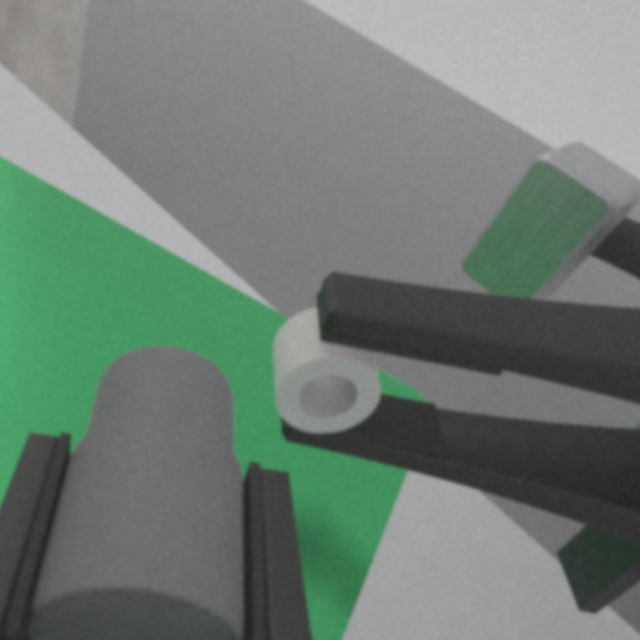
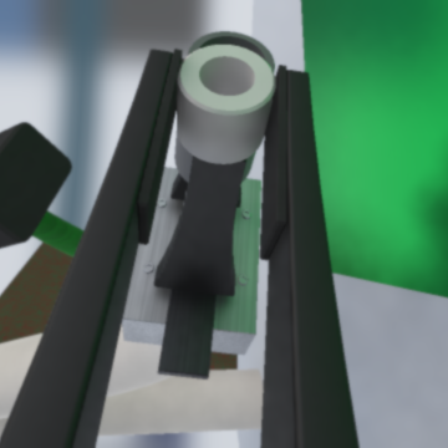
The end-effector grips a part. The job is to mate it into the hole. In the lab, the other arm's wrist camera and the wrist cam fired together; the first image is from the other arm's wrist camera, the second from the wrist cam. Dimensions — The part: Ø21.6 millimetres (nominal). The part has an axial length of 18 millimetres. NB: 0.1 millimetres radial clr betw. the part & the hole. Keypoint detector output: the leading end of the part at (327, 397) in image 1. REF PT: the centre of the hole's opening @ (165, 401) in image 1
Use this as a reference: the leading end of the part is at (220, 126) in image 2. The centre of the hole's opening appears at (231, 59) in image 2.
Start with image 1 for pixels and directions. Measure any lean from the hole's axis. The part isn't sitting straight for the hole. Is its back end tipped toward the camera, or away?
Toward
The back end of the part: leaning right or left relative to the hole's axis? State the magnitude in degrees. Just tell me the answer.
0°
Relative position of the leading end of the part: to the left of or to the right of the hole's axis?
Right
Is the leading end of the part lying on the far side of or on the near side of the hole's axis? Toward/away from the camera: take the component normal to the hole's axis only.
Far side
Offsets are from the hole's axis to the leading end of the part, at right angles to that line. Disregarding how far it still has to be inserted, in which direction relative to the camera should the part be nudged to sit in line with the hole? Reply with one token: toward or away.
toward
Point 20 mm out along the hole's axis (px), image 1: (172, 343)
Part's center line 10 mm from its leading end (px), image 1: (323, 366)
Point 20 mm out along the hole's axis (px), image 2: (241, 7)
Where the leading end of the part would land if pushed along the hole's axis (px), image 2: (217, 146)
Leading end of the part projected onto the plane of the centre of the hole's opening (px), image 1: (331, 423)
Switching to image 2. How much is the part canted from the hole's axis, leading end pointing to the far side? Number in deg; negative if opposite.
0
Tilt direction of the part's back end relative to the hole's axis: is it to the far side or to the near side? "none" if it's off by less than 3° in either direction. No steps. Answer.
none
